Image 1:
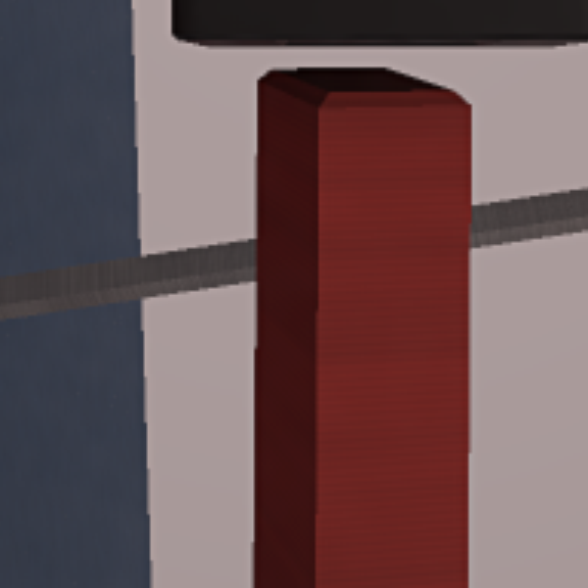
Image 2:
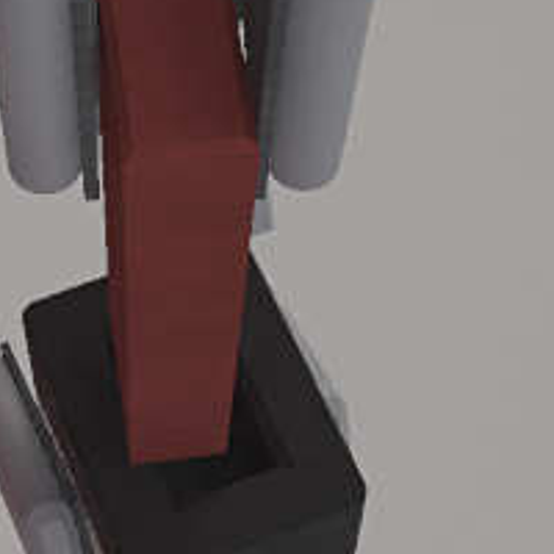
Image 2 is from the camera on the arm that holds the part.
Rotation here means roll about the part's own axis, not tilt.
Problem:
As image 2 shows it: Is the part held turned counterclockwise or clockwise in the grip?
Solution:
Counterclockwise
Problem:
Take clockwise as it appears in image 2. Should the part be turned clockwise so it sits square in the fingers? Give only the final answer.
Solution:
Yes
